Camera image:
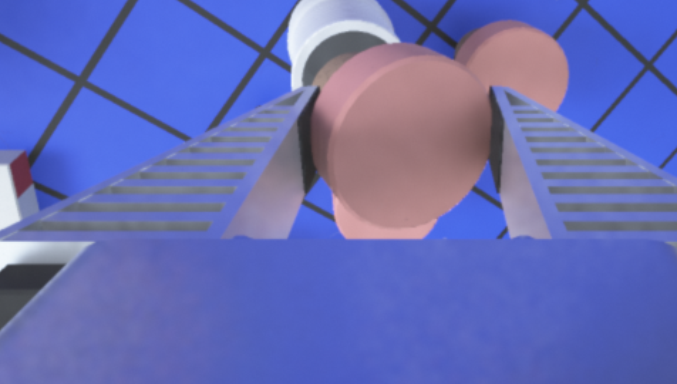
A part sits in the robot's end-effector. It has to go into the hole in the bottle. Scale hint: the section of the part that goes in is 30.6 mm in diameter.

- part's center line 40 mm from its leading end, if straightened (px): [369, 151]
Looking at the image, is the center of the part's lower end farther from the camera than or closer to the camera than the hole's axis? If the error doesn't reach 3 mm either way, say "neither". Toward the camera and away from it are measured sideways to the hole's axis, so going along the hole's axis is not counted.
neither
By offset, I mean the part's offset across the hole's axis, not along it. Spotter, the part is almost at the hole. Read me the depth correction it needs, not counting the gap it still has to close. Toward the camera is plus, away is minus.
+2 mm
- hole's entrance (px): [354, 81]
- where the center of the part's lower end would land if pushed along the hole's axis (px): [350, 87]
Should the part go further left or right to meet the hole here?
right
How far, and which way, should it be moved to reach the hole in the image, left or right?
2 mm right
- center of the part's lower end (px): [353, 95]
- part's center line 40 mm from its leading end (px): [414, 144]
